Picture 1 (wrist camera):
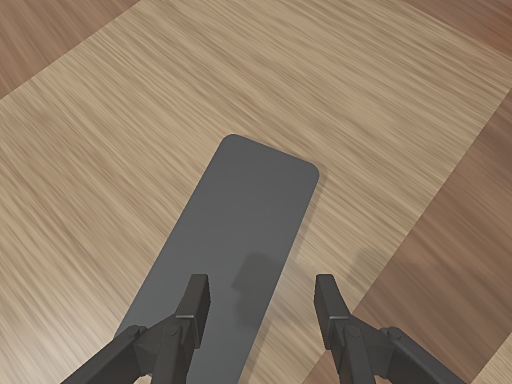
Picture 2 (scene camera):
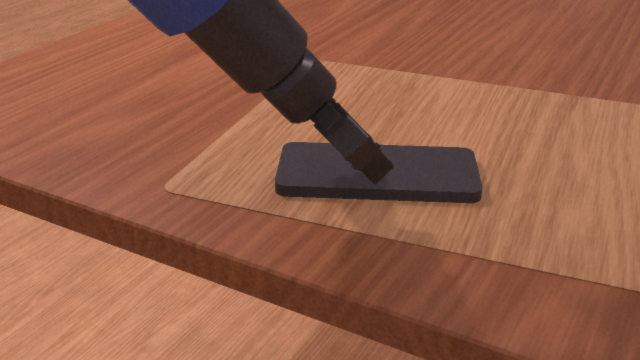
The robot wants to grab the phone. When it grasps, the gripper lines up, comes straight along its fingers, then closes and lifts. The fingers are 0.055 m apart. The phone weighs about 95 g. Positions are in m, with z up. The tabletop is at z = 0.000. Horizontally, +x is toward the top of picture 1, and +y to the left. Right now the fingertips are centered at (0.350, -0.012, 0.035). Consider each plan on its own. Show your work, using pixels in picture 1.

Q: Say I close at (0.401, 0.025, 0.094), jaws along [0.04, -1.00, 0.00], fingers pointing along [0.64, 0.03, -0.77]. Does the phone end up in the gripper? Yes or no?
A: Open fingertips: (80, 153) and (232, 145)
Their height above the table: 0.094 m
Way in: clear.
Between the pads: nothing. They close 0.123 m to the side of it.
Answer: No

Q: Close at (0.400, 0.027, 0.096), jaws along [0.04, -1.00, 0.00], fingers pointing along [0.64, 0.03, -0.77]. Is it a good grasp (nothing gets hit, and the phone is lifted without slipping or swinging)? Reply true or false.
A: Open fingertips: (72, 152) and (227, 144)
Their height above the table: 0.096 m
Way in: clear.
Between the pads: nothing. They close 0.126 m to the side of it.
Answer: false

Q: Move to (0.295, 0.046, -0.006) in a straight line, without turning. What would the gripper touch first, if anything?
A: Path of the gripper's tip: (261, 288) to (168, 381)
Height above the table: 0.035 m to -0.006 m
After 0.043 m, a finger hits the phone at (165, 347).
Answer: The phone

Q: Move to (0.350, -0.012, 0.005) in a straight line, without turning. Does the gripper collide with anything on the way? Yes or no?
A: Path of the gripper's tip: (261, 288) to (261, 285)
Height above the table: 0.035 m to 0.005 m
After 0.019 m, a finger hits the phone at (215, 298).
Answer: Yes
